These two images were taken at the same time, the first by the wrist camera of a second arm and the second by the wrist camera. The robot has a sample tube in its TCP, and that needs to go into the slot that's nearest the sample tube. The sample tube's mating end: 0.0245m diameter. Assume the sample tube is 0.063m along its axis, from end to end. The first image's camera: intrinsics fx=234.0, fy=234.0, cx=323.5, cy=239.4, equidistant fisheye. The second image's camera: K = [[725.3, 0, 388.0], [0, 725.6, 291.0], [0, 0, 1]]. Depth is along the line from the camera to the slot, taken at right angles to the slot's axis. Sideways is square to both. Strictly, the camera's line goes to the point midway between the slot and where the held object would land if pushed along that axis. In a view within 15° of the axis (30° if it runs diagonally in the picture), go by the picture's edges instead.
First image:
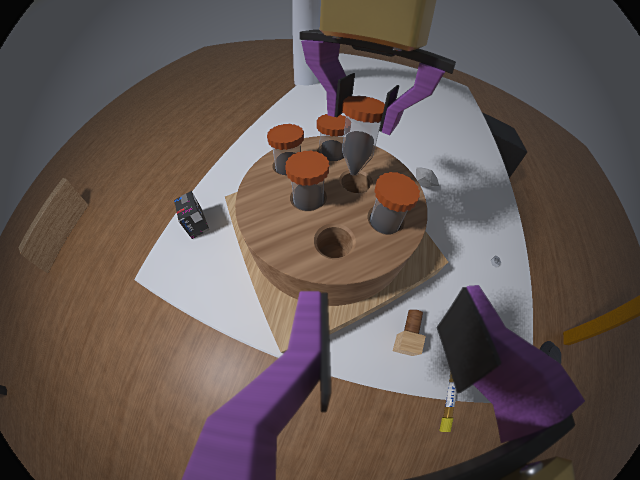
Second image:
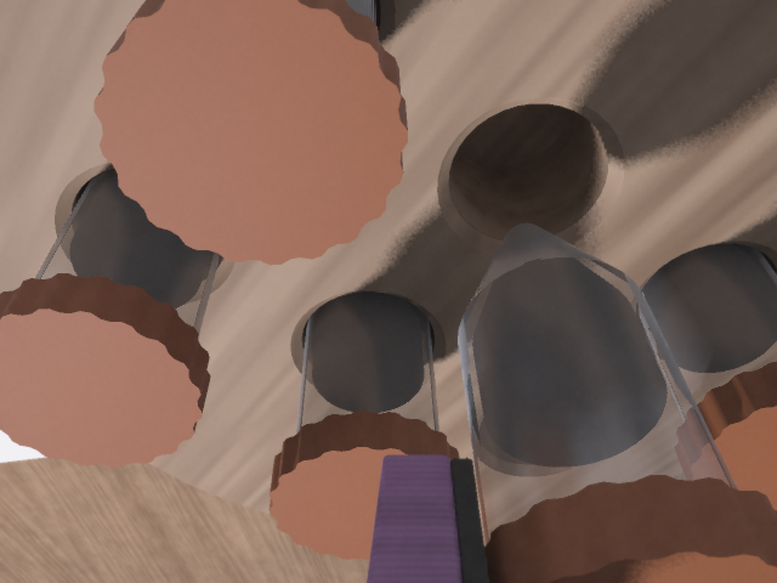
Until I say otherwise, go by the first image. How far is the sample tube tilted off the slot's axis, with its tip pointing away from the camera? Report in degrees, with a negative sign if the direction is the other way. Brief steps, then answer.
Tip at (353, 173)
50 mm back along its center line: (363, 120)
If it were straight, that would be at (362, 121)
The difference has a component of 1.3 px farther from the camera
At about 0.67 px/mm, that's 1.3 / 0.67 = 1.9 mm
Its tail end leans asin(1.9 / 50) = 2° that way, so its tip points closer to the camera
=> -2
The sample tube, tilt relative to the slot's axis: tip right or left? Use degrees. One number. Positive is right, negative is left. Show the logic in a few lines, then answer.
Tip at (353, 173)
50 mm back along its center line: (363, 120)
If it were straight, that would be at (362, 121)
The difference has a component of 0.8 px right
At about 1.45 px/mm, that's 0.8 / 1.45 = 0.6 mm
Its tail end leans asin(0.6 / 50) = 1° that way, so its tip points left
=> -1
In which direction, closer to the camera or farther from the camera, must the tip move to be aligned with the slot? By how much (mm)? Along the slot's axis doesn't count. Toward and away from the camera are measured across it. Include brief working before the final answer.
The first image: tip at (353, 173), slot at (356, 180)
The second image: tip at (524, 240), slot at (530, 184)
Let g be the gap along the axis, d the offset away from the first image's camera, and s the offset to the right in the first image
s ≈ -3.1 mm
In the first image it looks 5.7 mm out along the axis: 0.73 g + 0.69 d + 0.01 s = 5.7
In the second image it looks 7.8 mm out along the axis: 0.55 g - 0.83 d + 0.09 s = 7.8
Solving: g = 10.5 mm, d = -2.8 mm
=> 2.8 mm farther
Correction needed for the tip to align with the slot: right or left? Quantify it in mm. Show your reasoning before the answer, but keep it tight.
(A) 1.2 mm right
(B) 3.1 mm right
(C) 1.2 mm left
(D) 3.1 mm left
Tip at (353, 173), slot at (356, 180)
Gap along the axis ≈ 10.5 mm
Pushed straight in, it lands at (352, 182)
Its miss has a component of 3.6 px left
Scale that way ≈ 1.16 px/mm
Offset = 3.6 / 1.16 = 3.1 mm
=> B
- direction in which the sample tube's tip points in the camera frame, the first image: [-0.05, 0.55, 0.83]
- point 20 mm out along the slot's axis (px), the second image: (554, 259)
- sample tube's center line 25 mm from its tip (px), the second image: (557, 350)
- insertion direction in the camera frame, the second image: [-0.02, -0.64, 0.77]
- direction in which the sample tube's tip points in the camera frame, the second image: [-0.02, -0.61, 0.79]
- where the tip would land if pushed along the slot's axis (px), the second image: (513, 202)
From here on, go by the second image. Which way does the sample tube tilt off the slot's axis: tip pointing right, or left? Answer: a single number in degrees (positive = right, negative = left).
-1
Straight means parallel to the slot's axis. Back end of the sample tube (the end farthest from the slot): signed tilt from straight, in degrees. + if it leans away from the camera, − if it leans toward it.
-2°
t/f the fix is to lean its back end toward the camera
false
